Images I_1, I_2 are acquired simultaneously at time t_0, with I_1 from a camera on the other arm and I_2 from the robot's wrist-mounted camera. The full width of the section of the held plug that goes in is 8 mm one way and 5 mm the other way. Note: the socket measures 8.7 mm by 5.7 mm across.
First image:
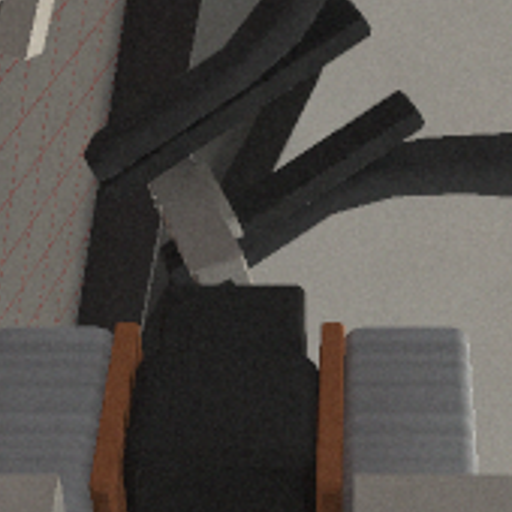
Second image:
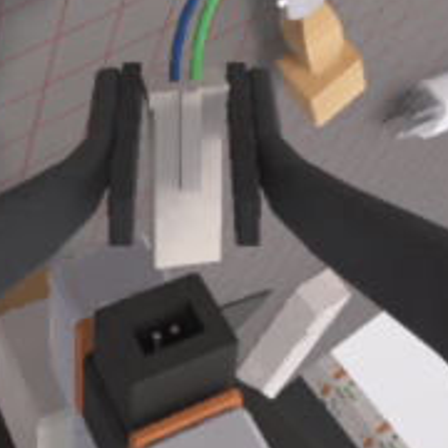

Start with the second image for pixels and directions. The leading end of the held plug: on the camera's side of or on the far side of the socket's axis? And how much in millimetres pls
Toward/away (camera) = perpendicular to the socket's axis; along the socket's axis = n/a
Far side, 3 mm
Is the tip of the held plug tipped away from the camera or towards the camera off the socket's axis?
Towards
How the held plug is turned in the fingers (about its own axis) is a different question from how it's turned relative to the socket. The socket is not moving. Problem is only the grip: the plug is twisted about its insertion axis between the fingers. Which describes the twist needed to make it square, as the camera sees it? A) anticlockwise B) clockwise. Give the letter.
B
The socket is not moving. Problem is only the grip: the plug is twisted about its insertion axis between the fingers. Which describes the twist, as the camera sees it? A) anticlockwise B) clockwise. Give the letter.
A
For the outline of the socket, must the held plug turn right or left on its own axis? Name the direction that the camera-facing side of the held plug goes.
Right
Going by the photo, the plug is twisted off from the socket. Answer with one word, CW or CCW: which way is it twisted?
CW
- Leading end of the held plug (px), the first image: (231, 296)
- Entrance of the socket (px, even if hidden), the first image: (239, 349)
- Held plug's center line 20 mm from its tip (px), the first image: (183, 200)
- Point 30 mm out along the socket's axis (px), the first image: (254, 163)
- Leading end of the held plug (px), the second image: (184, 254)
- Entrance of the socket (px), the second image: (166, 325)
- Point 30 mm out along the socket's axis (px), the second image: (178, 166)
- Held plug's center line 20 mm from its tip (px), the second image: (184, 108)
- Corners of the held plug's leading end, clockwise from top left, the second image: (148, 247), (211, 239), (220, 262), (156, 270)
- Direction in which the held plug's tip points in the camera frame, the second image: [0.00, 0.95, 0.30]
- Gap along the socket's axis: 11 mm
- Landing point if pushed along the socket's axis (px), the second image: (179, 309)
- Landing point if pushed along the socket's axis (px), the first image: (224, 371)
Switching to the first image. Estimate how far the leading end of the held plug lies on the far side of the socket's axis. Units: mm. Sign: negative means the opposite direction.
3
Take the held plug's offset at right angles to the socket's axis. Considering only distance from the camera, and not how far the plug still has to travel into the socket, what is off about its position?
It is too far from the camera
